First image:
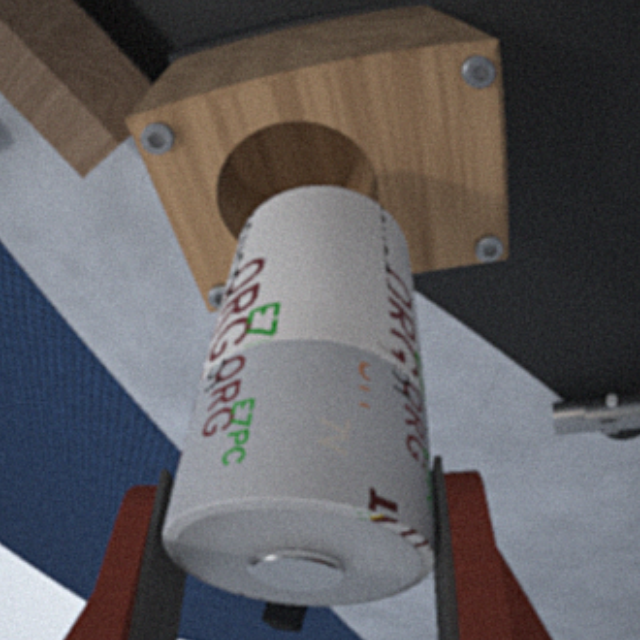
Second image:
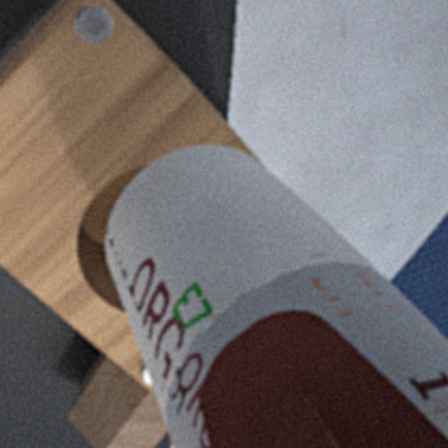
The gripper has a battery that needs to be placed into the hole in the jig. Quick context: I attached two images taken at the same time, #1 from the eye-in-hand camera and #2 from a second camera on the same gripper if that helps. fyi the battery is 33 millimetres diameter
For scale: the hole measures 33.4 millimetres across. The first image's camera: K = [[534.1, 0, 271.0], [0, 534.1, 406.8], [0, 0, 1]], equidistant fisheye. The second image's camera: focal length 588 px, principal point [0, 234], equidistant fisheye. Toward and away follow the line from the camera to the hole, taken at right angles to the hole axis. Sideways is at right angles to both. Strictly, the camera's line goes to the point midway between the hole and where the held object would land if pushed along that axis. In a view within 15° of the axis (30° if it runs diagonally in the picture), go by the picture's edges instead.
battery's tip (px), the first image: [322, 260]
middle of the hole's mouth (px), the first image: [297, 196]
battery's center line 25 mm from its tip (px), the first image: [316, 351]
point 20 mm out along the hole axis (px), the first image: [300, 246]
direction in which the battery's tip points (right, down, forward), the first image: [0.11, -0.78, 0.62]
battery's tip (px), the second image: [197, 234]
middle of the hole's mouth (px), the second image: [160, 244]
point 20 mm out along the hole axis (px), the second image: [180, 294]
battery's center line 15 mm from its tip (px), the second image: [228, 279]
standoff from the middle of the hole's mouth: 13 mm
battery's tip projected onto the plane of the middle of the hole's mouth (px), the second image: [181, 207]
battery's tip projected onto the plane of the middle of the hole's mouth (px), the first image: [319, 227]
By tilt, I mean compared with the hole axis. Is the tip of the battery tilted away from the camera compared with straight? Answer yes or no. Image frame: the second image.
no
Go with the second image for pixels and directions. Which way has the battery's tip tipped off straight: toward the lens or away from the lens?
Toward the lens, by 6°.
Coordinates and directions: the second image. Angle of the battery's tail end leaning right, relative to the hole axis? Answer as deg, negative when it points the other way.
3
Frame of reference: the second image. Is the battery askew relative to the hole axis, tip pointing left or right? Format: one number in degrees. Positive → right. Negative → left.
-3
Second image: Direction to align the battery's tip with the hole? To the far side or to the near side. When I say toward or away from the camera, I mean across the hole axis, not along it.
far side
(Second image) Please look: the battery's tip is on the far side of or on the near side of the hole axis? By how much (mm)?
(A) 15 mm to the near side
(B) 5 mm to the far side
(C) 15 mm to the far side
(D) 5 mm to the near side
D
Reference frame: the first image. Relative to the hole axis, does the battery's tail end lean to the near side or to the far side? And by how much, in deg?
2° to the far side
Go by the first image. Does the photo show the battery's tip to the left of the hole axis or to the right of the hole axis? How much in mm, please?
4 mm right
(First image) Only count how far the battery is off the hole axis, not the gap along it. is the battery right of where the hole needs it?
yes
